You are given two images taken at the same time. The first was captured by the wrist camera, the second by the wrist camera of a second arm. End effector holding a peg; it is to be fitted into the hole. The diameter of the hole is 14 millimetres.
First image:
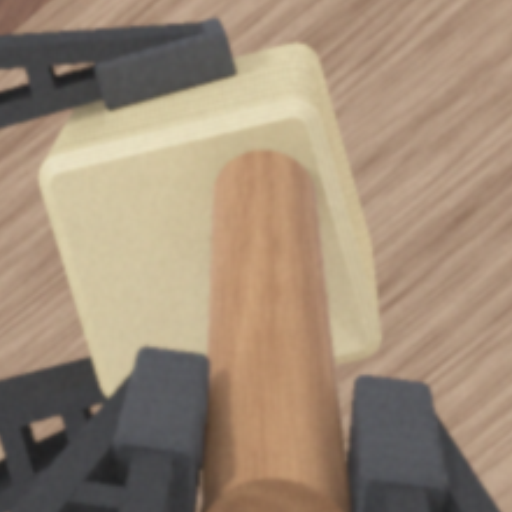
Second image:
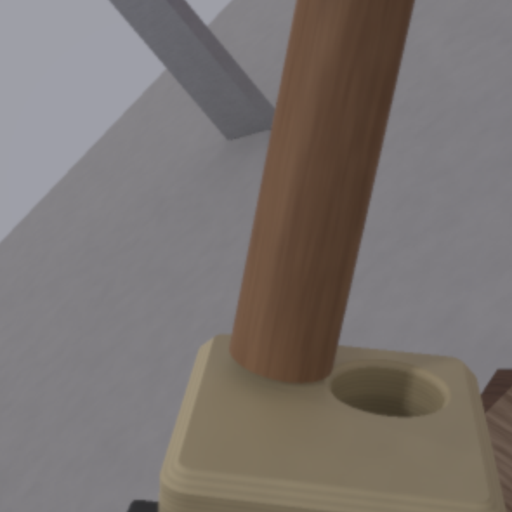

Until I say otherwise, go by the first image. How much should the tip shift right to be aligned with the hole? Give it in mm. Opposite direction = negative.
+1.7

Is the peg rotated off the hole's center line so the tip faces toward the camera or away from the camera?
Toward

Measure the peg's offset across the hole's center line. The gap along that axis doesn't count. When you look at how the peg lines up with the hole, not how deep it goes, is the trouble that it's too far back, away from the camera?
No

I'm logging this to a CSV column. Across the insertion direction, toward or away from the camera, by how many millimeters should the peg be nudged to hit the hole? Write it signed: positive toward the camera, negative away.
-13.8
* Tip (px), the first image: [264, 197]
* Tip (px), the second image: [280, 357]
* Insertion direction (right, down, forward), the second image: [-0.04, 0.96, 0.29]
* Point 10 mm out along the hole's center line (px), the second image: [395, 312]

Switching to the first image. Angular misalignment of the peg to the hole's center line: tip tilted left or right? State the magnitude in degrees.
3 degrees left

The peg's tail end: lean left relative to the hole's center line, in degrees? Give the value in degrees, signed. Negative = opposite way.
-3
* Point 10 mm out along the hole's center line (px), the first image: [267, 325]
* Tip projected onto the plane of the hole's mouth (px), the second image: [280, 364]
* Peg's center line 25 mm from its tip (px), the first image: [267, 289]
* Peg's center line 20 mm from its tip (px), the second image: [310, 212]
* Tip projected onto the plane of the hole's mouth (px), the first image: [264, 194]
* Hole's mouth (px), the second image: [387, 386]
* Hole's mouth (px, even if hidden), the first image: [269, 295]
